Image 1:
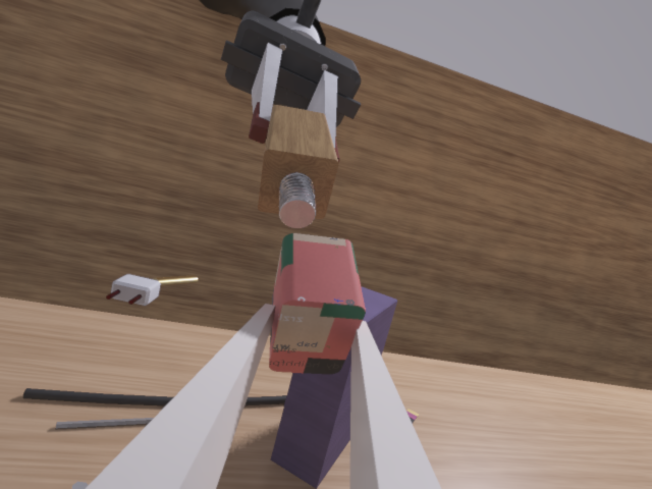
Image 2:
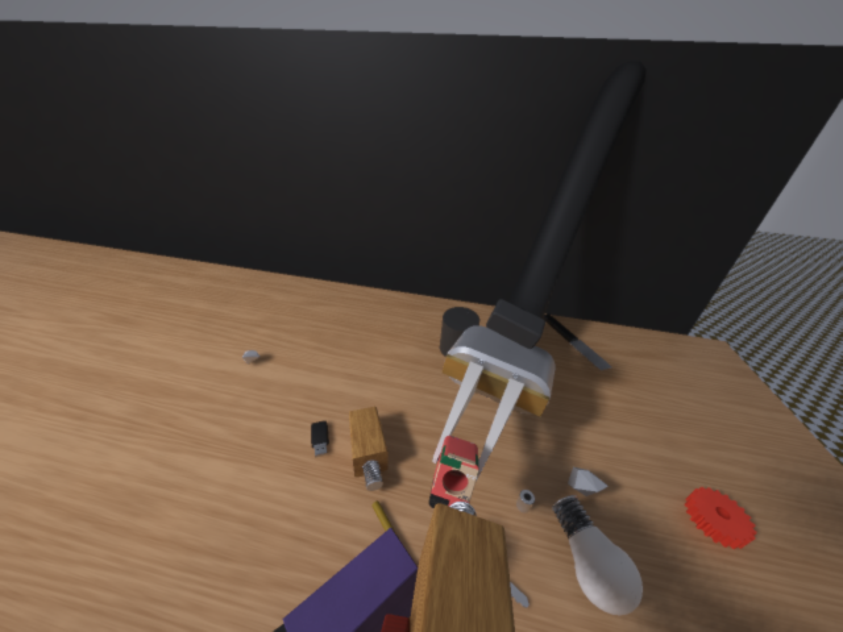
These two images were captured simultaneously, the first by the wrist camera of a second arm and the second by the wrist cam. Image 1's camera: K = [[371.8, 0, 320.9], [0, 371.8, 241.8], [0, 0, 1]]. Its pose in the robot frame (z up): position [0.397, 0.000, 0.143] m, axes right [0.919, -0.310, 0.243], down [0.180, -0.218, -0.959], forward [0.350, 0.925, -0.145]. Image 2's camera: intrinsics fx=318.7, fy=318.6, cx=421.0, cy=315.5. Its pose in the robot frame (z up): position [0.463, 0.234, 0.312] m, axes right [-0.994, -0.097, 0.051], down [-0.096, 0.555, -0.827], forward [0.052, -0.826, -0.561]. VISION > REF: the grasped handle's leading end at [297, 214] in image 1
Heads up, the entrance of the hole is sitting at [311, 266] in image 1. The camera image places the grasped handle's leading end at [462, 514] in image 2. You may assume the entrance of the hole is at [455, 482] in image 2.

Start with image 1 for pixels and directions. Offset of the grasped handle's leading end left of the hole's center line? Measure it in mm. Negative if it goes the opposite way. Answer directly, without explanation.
4
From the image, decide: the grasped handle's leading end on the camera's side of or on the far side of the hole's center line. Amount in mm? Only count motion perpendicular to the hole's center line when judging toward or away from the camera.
2 mm to the camera's side
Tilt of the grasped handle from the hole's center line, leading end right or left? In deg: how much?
0 degrees
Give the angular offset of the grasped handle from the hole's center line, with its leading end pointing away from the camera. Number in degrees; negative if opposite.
0
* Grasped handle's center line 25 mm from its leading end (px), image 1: [296, 183]
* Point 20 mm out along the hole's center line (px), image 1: [308, 232]
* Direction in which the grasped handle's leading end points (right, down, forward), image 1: [0.06, 0.65, -0.76]
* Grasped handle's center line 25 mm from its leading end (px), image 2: [460, 551]
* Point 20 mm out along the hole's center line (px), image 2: [453, 502]
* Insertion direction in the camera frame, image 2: [0.15, -0.06, 0.99]
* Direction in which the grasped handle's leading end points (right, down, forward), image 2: [0.15, -0.06, 0.99]
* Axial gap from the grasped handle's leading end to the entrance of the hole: 29 mm
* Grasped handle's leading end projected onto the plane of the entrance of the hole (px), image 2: [463, 483]
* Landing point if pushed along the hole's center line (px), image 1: [298, 262]
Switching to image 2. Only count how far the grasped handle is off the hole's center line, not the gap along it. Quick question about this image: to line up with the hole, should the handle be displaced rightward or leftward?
It should be displaced leftward.
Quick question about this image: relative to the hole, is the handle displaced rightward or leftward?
It's displaced rightward.
